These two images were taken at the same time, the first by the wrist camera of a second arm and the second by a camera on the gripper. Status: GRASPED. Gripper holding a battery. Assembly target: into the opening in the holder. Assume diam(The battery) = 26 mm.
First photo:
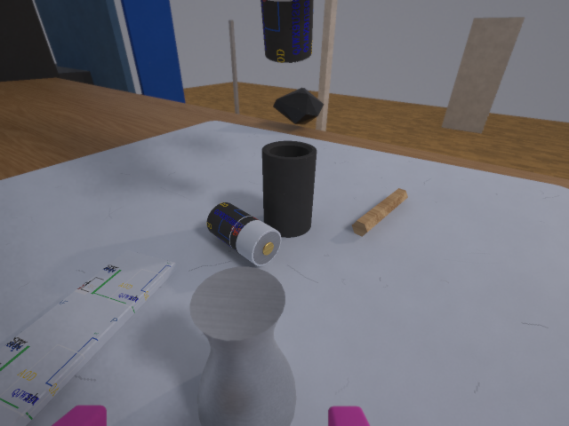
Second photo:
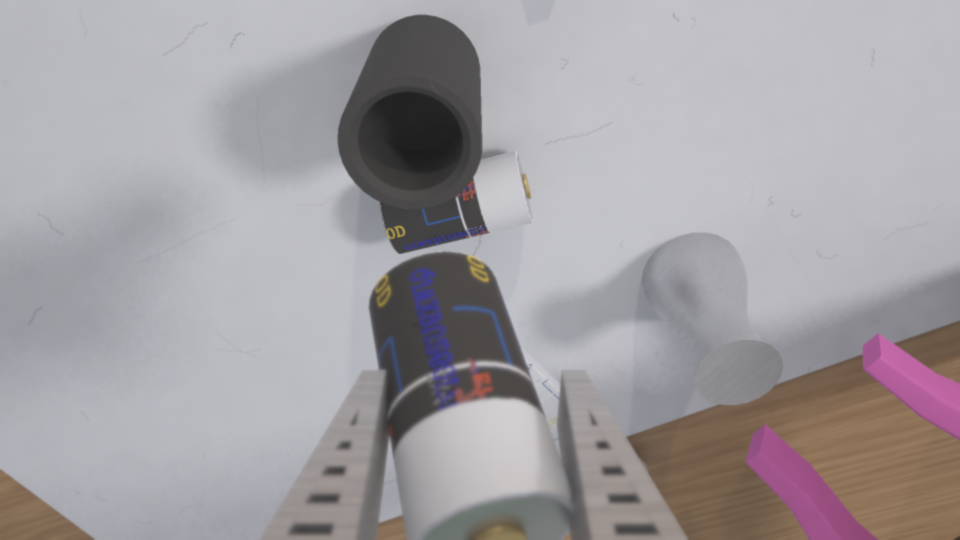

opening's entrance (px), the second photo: (410, 146)
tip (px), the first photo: (288, 54)
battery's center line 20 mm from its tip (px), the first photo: (287, 11)
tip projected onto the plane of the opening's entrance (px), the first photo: (286, 154)
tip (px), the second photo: (433, 298)
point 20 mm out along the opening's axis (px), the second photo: (403, 179)
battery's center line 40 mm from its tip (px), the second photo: (480, 478)
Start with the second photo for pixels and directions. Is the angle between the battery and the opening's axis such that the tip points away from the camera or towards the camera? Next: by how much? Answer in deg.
towards, 9 degrees
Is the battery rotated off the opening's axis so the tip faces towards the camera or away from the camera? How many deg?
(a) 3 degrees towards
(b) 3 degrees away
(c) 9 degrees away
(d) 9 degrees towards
d
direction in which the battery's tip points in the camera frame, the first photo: [0.04, 0.66, 0.75]
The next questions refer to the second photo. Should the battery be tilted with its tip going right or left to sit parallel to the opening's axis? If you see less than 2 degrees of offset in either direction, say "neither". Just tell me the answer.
right
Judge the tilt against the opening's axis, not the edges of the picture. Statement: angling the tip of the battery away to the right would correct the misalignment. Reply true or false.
true
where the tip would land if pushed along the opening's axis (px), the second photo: (444, 172)
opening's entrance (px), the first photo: (289, 148)
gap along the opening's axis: 58.3 mm
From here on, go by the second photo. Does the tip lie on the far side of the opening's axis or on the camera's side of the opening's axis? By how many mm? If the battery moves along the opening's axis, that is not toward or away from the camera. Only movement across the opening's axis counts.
far side, 6.1 mm
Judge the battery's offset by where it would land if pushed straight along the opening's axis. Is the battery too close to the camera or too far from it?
Too far
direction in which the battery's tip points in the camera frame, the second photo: [-0.22, -0.69, 0.69]
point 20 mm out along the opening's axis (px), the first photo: (290, 119)
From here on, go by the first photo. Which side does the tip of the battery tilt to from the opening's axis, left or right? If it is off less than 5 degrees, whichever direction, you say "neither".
neither
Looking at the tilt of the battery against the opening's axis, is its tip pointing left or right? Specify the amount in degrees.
right, 3 degrees
